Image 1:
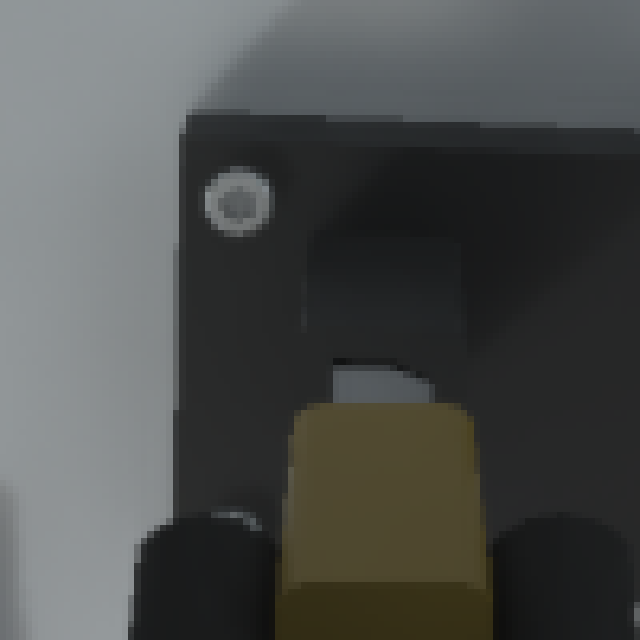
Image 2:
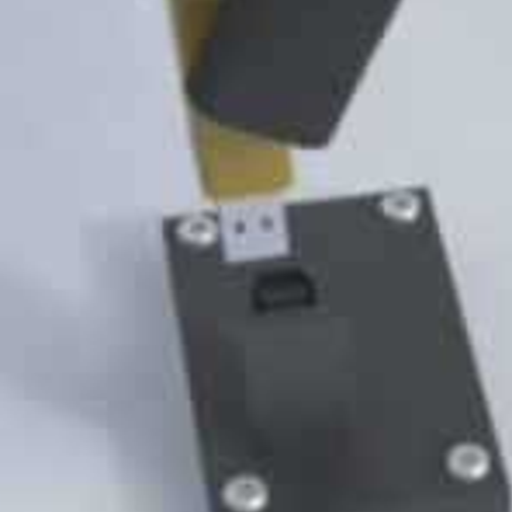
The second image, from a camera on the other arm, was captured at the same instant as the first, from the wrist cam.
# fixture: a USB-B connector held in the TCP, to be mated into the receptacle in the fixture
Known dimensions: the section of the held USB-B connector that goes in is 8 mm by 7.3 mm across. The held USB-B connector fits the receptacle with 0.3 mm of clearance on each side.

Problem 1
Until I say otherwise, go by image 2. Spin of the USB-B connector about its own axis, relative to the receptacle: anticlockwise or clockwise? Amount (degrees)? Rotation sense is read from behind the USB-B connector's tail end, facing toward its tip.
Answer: 2 degrees anticlockwise

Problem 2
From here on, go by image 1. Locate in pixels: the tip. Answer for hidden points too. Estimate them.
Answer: [383, 418]

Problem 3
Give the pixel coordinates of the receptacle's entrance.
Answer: [380, 412]

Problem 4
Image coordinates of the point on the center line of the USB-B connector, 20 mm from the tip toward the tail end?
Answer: [383, 527]

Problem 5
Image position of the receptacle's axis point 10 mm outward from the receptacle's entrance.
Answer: [380, 459]

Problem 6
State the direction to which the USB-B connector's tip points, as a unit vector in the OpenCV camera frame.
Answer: [0.00, -0.26, 0.97]

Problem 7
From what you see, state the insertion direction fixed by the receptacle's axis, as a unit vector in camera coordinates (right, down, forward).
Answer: [0.00, -0.26, 0.97]

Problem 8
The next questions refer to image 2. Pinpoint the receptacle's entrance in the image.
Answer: [282, 289]

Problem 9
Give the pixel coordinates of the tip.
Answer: [253, 240]

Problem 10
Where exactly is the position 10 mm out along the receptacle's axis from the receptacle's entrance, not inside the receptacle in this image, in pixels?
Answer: [274, 232]

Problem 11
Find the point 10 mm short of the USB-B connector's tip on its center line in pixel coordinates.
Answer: [244, 179]

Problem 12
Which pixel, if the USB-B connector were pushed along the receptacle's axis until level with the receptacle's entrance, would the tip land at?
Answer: [261, 291]

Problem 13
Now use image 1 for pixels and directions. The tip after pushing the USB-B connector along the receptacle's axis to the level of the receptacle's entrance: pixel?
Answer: [382, 377]

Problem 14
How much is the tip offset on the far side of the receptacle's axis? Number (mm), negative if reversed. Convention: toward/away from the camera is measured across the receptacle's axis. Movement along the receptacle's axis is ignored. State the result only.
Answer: -2.9

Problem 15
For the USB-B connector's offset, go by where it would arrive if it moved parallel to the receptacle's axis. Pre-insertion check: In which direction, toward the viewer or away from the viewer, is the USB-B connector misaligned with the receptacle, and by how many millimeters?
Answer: Toward the viewer, 2.9 mm
